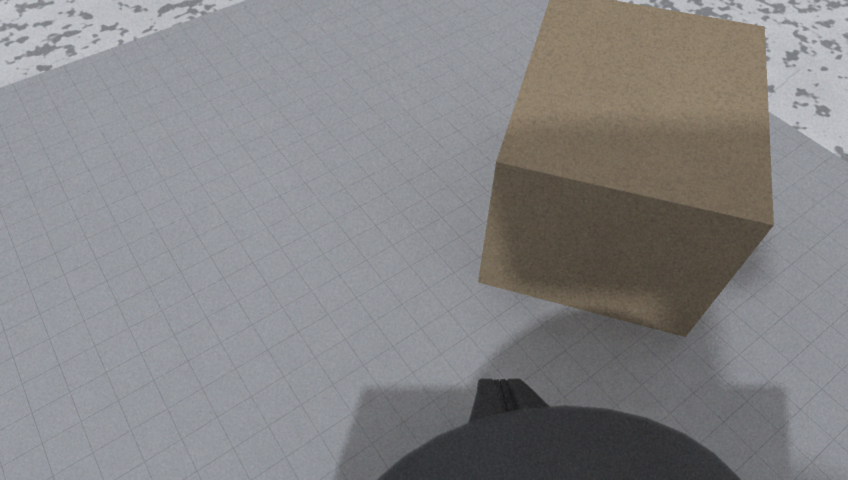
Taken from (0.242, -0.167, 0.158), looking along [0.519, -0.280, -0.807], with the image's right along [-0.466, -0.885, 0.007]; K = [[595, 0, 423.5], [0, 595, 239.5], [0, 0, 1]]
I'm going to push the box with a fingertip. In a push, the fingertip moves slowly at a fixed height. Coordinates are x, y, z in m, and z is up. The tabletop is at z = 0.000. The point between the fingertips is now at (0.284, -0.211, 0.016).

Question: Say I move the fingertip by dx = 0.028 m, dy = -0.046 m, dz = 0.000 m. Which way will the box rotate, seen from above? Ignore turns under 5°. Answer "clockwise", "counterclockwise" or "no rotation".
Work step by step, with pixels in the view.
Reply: The push goes from (499, 391) to (579, 242).
In the view, it goes mostly up.
The center of mass is at (617, 158). Projected to the push's height, it's at (607, 182).
The push's line passes through the center of mass.
Pushing up, through the center of mass, slides it with almost no turn.
Answer: no rotation
